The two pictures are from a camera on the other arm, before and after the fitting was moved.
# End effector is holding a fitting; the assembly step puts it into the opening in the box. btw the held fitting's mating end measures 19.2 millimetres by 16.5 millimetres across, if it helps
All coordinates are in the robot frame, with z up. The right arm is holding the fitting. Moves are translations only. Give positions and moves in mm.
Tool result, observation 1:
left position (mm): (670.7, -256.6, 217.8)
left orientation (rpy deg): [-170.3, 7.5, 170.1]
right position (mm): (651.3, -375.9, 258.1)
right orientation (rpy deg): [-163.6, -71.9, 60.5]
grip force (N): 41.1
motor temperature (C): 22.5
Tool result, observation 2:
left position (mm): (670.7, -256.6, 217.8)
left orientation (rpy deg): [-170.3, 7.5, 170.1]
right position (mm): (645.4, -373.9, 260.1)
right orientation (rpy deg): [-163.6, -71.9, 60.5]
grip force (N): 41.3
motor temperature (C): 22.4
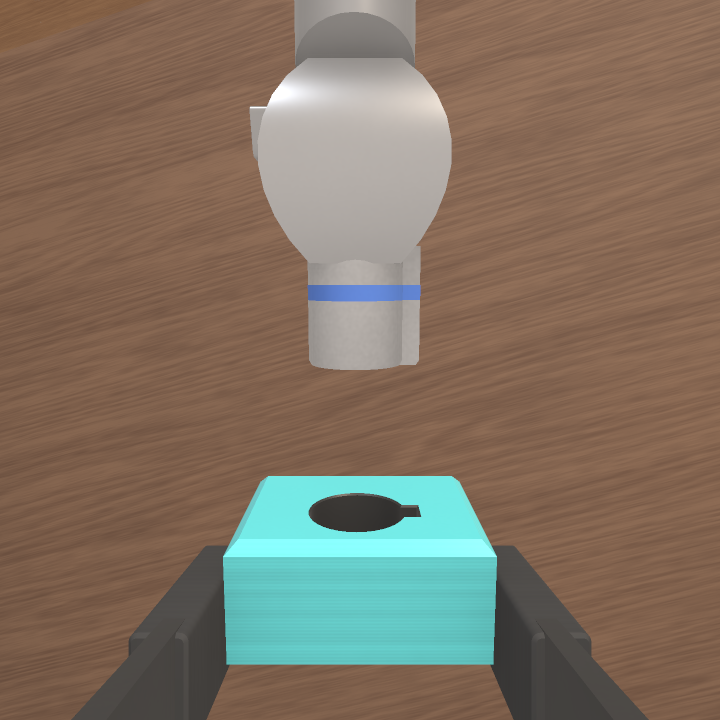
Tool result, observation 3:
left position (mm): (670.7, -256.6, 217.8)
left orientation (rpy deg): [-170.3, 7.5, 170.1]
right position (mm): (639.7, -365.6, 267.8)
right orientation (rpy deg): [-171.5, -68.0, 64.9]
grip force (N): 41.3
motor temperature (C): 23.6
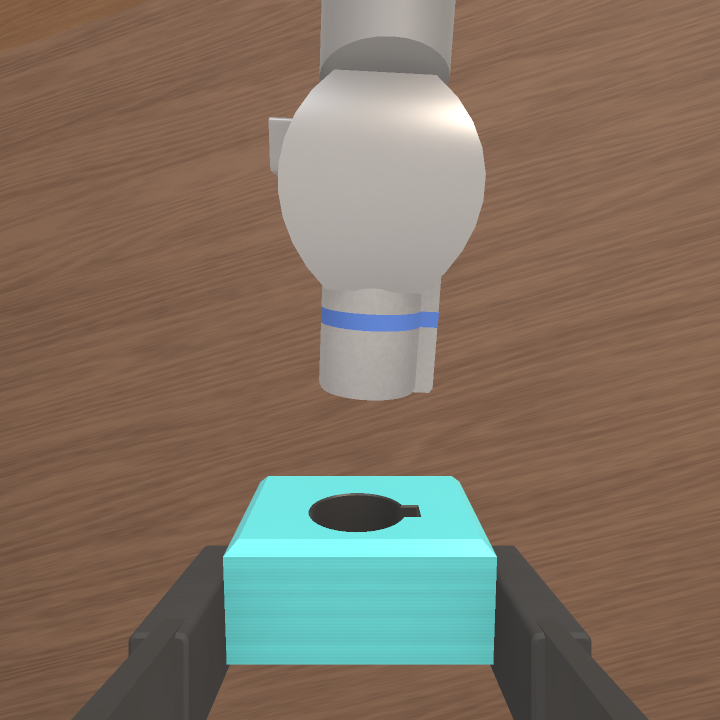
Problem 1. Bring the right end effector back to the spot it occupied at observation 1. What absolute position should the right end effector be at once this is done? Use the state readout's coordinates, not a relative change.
(651.3, -375.9, 258.1)

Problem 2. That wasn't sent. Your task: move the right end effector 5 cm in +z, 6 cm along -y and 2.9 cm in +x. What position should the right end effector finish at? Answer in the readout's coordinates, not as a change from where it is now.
(668.7, -425.6, 317.8)
